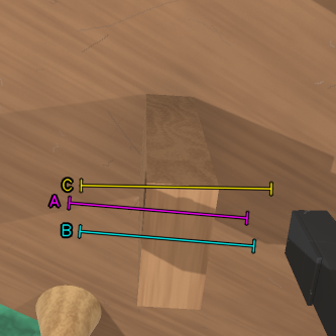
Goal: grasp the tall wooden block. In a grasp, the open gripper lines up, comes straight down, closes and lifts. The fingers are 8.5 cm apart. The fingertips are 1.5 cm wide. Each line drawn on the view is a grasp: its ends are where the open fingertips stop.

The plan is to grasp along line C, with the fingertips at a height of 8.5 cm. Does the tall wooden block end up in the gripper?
Yes
